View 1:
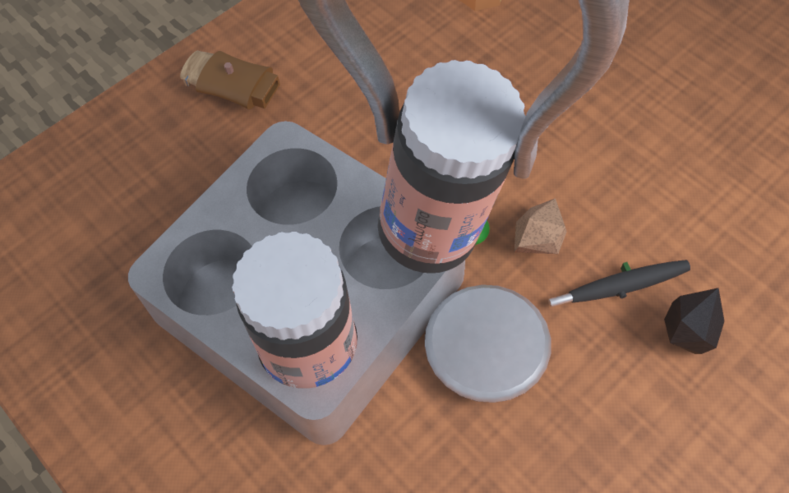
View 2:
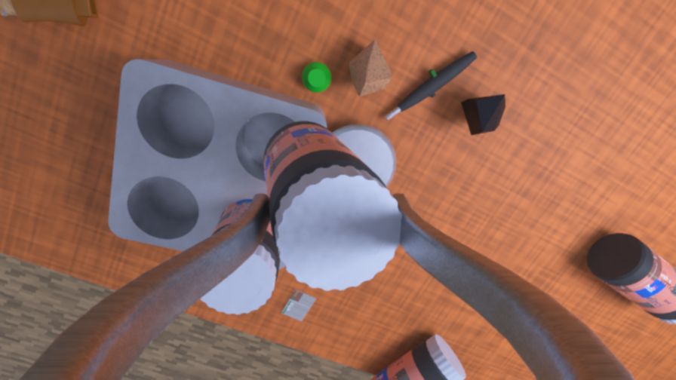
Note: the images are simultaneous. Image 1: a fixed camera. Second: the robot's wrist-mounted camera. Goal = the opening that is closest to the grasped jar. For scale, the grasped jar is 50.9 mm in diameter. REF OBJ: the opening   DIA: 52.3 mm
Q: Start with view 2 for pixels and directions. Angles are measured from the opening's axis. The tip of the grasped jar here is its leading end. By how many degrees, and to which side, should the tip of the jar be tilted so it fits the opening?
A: 9.0° to the right

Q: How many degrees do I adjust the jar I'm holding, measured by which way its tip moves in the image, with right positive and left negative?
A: 9.0°

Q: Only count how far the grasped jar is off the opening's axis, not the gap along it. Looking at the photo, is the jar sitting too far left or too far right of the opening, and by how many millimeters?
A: Too far right, 23.5 mm

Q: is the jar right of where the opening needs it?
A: yes
